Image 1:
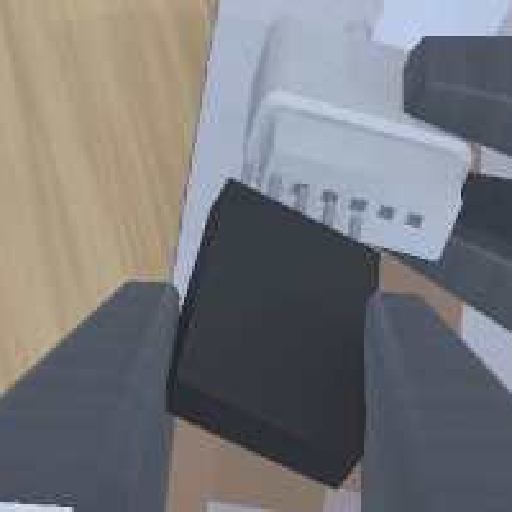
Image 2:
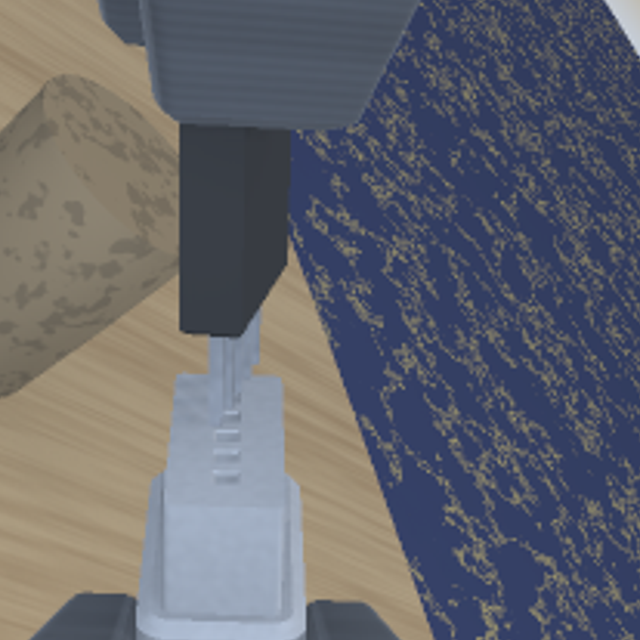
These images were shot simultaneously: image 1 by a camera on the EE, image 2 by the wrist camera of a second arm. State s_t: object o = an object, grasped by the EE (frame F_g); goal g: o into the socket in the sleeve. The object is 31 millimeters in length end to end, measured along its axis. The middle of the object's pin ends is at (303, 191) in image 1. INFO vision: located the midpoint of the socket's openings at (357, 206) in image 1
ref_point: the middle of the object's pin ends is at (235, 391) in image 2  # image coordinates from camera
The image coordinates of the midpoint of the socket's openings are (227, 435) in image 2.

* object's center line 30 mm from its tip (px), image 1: (259, 429)
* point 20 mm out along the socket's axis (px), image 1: (358, 354)
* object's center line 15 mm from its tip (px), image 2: (238, 147)
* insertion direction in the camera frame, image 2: [-0.03, 0.86, 0.51]
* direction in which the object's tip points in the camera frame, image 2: [-0.01, 0.89, 0.46]
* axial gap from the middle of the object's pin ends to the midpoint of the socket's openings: 0.5 mm
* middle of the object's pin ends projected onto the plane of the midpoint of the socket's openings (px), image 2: (235, 399)
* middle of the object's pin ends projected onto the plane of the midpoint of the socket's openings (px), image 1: (303, 187)
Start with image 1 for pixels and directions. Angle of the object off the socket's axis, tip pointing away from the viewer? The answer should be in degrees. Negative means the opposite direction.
0.0
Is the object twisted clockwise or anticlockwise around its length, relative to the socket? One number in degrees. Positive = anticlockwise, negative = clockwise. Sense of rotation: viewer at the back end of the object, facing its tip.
-11.7
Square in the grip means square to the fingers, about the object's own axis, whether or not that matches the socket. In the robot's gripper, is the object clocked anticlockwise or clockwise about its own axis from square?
clockwise
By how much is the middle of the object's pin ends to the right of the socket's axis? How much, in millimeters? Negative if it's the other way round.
-4.6
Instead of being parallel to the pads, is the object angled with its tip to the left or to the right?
right
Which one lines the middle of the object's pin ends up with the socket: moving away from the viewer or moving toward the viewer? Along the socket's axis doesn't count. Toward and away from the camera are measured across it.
away
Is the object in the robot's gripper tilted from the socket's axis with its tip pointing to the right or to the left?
right
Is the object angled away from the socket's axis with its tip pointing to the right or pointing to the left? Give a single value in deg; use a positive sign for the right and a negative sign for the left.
3.8
